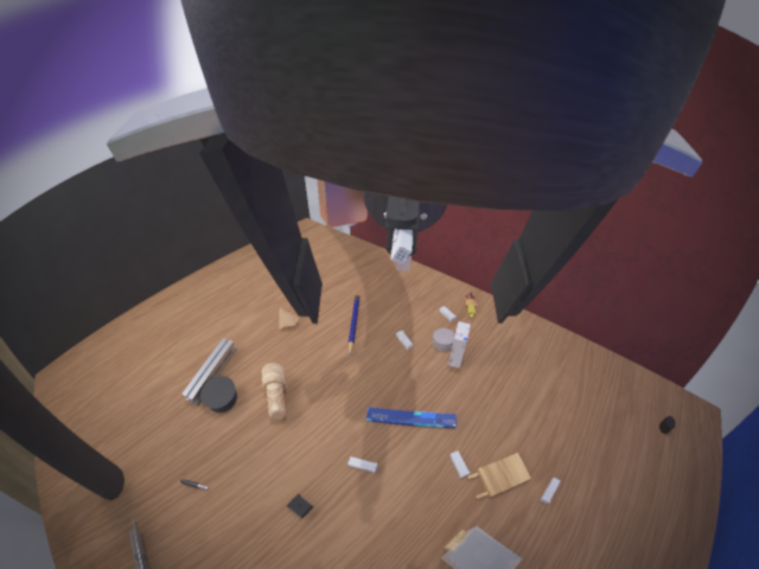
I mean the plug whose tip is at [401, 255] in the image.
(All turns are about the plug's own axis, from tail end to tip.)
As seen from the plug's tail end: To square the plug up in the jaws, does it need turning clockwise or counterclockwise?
Clockwise
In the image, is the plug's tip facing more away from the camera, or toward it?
Toward
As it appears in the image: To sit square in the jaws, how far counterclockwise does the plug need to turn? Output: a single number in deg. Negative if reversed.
29
